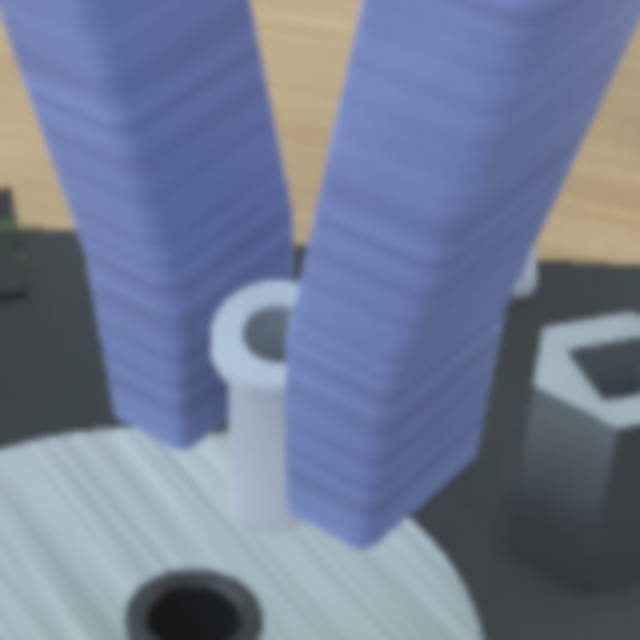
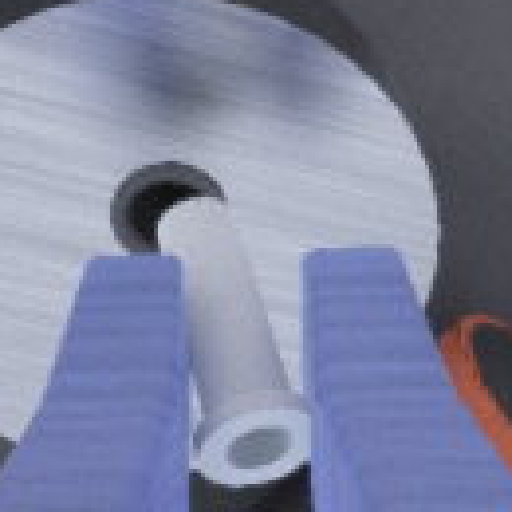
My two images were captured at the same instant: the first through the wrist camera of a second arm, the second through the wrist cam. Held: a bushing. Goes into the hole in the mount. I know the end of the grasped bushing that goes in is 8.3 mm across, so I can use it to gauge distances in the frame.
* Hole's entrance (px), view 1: [193, 612]
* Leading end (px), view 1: [270, 497]
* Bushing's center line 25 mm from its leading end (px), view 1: [277, 346]
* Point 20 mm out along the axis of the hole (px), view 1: [195, 459]
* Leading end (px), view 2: [196, 226]
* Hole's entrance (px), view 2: [169, 219]
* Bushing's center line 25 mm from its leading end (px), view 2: [254, 429]
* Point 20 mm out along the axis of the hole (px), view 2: [166, 327]
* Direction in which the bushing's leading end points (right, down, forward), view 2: [-0.23, -0.61, 0.76]
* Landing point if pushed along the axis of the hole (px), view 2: [195, 164]
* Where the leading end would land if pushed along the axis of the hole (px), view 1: [266, 591]
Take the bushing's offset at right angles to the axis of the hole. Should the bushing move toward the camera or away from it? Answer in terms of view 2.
away
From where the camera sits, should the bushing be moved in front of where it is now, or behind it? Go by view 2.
behind
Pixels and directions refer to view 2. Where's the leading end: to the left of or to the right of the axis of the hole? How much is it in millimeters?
Right, 3.0 mm
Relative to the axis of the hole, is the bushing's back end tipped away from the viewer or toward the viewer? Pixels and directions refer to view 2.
Away
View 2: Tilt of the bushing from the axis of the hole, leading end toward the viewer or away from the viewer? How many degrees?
Toward, 14 degrees
